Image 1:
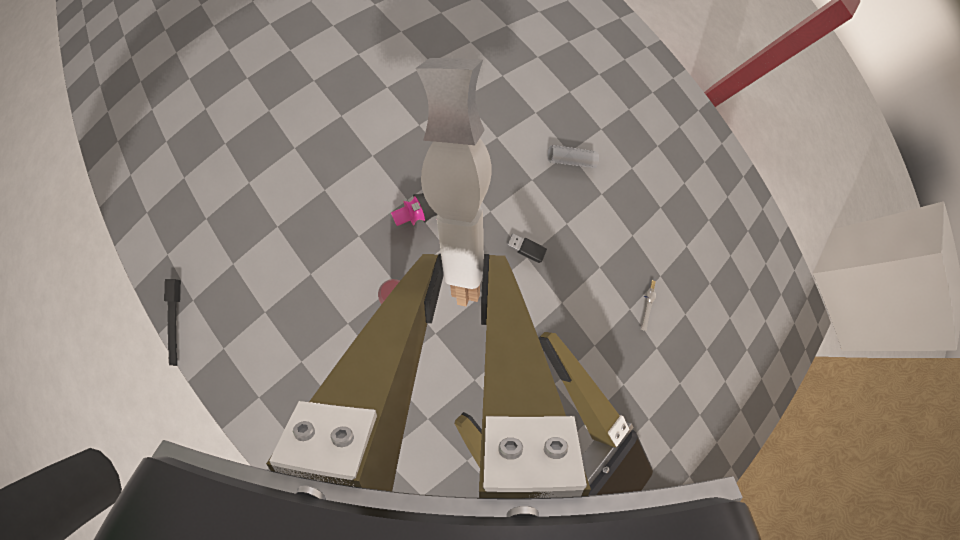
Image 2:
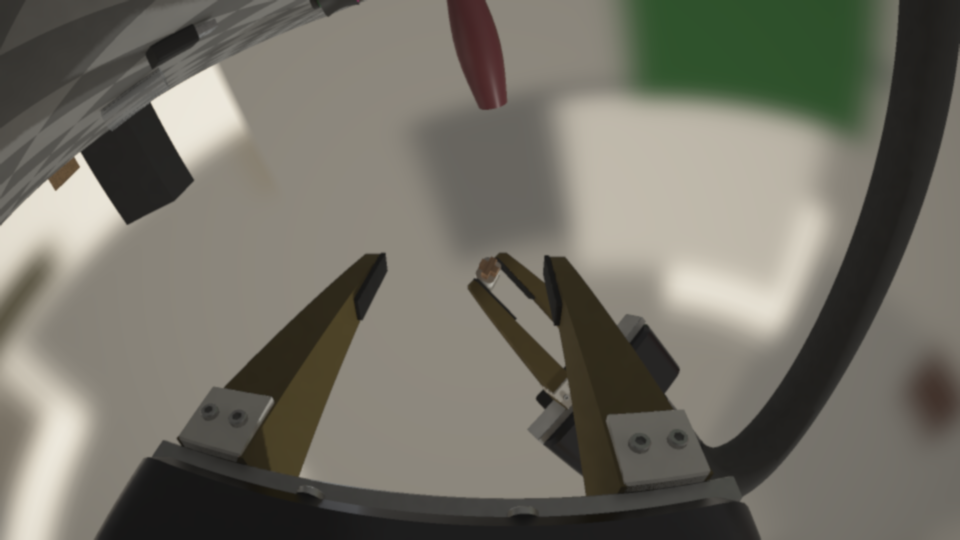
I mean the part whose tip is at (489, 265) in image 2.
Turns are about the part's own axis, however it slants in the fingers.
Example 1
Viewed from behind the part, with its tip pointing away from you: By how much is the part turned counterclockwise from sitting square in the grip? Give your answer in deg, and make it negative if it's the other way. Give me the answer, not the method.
-13.7
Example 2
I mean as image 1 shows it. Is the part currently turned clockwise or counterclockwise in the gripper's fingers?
Clockwise
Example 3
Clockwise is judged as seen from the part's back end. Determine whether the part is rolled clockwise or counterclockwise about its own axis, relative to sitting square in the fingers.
Clockwise
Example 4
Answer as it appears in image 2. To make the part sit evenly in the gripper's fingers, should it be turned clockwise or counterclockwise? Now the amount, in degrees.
13.7° clockwise
